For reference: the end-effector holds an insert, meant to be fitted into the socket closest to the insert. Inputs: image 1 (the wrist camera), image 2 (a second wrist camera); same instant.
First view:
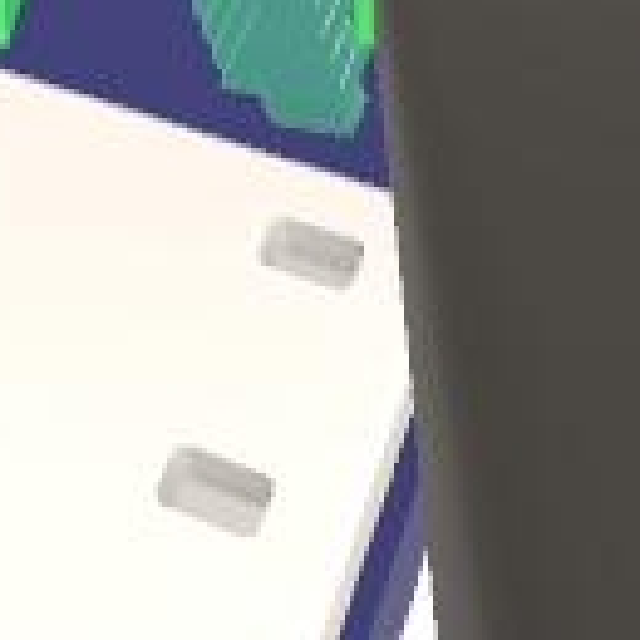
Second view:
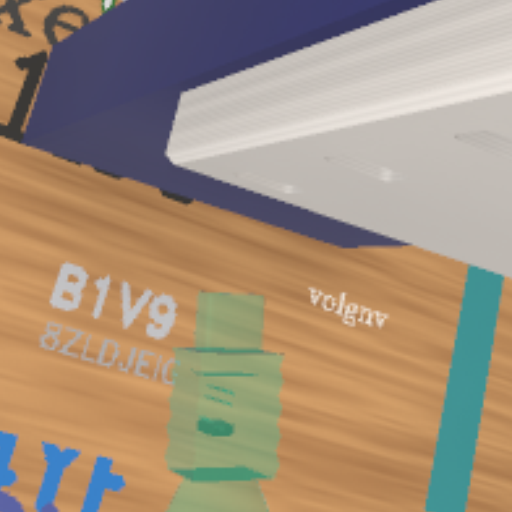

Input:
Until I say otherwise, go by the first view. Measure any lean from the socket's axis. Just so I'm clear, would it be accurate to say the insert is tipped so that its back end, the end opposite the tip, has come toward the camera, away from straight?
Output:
No
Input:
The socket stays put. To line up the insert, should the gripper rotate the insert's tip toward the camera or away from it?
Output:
Rotate the tip 5° away from the camera.
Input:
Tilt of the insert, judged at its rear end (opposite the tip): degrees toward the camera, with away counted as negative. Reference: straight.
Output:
-5°
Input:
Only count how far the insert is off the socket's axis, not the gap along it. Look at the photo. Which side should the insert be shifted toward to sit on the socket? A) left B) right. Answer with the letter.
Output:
A
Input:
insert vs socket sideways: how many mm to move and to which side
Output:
1.4 mm, left
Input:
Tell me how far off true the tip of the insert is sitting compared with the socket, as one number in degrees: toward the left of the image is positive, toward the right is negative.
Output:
-10°
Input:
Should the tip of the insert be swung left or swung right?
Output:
It should be swung left.
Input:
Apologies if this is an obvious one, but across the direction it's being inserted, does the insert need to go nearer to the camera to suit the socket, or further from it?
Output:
nearer
